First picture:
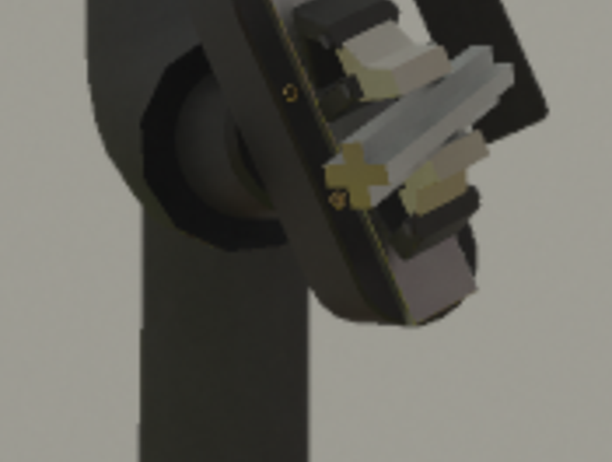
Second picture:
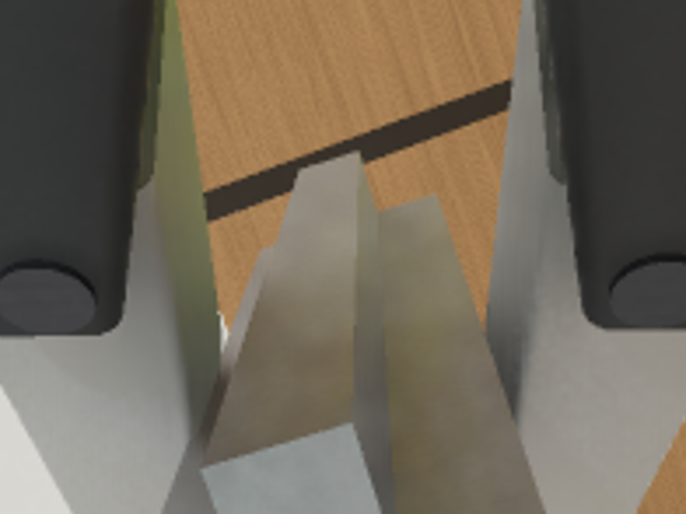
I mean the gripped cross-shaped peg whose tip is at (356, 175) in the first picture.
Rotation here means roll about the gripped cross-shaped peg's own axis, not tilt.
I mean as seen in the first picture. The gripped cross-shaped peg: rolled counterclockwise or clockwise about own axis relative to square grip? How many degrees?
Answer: 16.9° clockwise
